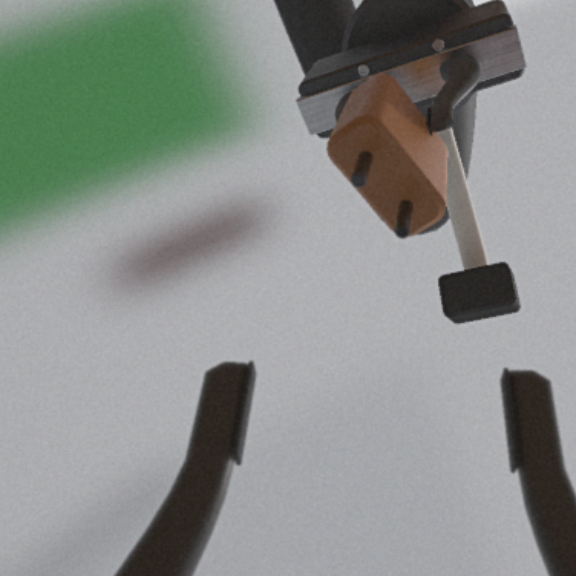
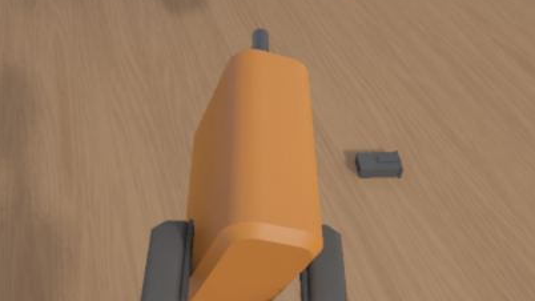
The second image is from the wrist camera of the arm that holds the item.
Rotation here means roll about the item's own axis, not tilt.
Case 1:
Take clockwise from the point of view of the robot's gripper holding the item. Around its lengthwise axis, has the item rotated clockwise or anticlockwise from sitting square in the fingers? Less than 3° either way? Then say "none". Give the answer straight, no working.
Clockwise
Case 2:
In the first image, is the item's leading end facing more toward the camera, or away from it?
Toward
